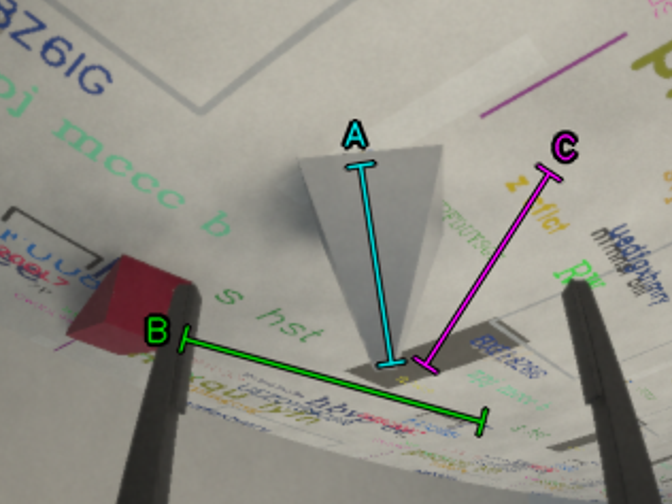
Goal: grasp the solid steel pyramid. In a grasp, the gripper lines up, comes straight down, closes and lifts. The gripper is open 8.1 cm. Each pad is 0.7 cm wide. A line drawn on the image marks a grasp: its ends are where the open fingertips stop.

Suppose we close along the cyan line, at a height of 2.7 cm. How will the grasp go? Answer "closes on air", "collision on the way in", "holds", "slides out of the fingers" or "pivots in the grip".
holds
